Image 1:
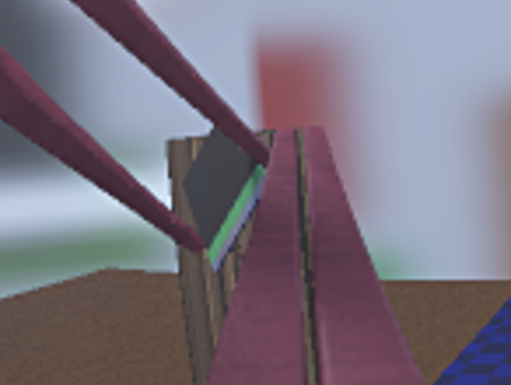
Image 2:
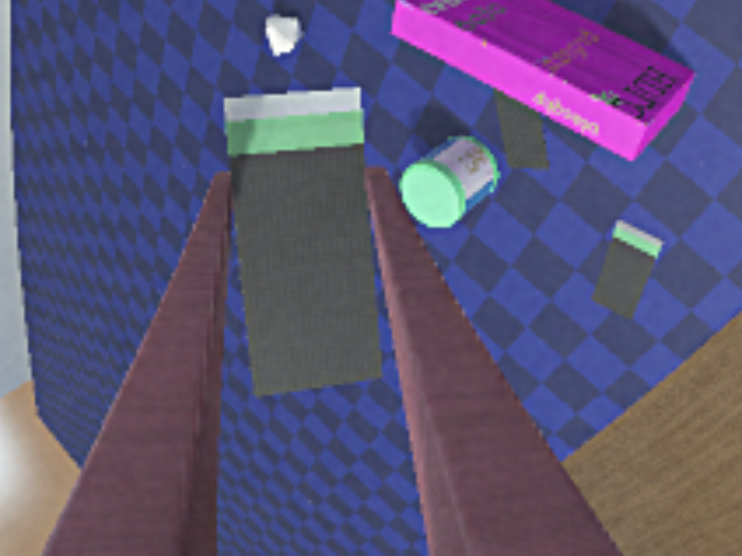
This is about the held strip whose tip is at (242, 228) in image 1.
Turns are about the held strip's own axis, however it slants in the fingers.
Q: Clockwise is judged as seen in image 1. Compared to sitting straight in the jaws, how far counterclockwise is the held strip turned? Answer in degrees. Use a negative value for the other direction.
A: +10

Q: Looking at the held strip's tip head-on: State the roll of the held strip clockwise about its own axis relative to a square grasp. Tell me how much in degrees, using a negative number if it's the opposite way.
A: -10
